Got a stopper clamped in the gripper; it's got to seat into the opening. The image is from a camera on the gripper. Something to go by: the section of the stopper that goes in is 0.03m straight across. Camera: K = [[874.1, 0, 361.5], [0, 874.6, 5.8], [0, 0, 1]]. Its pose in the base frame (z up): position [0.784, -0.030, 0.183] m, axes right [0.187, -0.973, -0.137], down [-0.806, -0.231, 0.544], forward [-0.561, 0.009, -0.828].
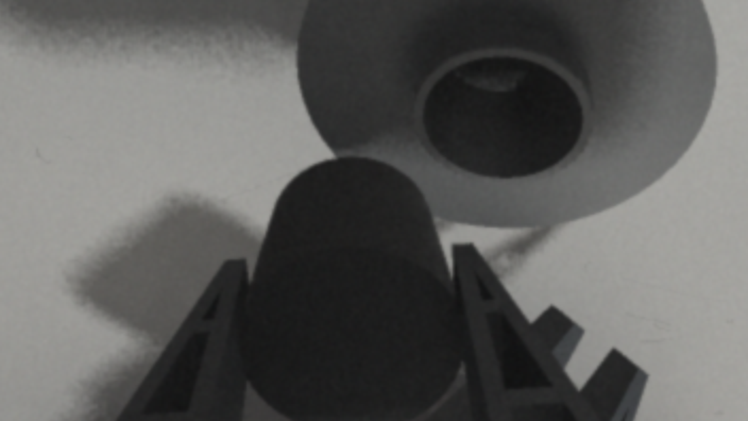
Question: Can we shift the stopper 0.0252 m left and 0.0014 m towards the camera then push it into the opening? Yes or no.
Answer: No. That move goes the wrong way. Swing the stopper's back end 8.1 degrees left and 14.5 degrees away from the camera, pivoting on its leading end. Move the stopper 0.0252 m right and 0.0014 m towards the camera. Then guide it straight in.
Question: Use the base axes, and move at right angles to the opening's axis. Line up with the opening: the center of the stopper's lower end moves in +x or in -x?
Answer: +x
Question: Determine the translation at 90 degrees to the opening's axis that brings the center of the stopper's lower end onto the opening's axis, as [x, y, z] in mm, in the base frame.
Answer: [5.3, -24.6, 0.0]
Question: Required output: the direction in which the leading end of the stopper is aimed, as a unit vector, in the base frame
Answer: [-0.27, 0.10, -0.96]
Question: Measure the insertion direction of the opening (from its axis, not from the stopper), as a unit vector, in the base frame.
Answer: [0.00, 0.00, -1.00]
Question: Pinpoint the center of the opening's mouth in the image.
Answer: [501, 120]
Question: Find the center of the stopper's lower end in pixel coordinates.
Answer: [351, 227]
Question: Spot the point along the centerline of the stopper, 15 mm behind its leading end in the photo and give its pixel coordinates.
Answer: [351, 283]
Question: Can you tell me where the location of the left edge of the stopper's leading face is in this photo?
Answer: [270, 224]
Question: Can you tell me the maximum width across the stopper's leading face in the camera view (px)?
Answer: 161
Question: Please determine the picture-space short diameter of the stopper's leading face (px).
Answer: 138
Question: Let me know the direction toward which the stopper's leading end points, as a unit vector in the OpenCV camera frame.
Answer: [-0.01, -0.33, 0.94]
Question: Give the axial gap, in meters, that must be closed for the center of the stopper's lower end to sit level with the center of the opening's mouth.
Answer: 0.0308 m
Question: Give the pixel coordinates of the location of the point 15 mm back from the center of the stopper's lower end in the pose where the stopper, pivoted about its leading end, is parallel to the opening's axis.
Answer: [337, 300]
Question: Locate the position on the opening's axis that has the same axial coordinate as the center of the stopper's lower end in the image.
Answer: [500, 241]
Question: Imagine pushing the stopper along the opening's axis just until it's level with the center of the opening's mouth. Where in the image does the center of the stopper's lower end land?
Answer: [374, 111]
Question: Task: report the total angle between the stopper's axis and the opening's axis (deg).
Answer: 16.6
